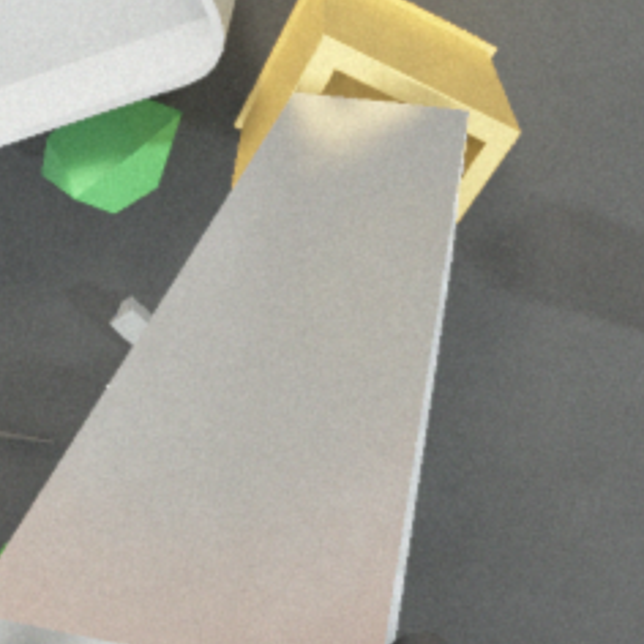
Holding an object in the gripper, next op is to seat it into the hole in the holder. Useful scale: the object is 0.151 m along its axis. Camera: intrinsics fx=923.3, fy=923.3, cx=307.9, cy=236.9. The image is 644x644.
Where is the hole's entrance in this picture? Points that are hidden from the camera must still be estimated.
(369, 175)

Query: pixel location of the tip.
(374, 180)

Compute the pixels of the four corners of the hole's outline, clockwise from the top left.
(334, 68), (487, 142), (400, 268), (257, 205)

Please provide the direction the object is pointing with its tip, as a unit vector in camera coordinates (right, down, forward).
[0.21, -0.48, 0.85]

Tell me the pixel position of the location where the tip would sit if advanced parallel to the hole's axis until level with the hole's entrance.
(373, 167)

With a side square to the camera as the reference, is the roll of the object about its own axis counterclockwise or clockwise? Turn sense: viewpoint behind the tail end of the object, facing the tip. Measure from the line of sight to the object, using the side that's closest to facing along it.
counterclockwise

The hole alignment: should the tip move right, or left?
left

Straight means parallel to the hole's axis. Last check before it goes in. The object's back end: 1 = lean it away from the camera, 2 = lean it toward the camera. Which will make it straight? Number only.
1

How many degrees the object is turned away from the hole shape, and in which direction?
25.7° counterclockwise

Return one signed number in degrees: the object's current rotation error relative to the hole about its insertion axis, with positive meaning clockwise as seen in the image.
-25.7

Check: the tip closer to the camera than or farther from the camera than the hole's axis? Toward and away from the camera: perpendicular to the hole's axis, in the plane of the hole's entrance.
closer

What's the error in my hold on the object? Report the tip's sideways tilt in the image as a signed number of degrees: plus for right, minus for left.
10.7°
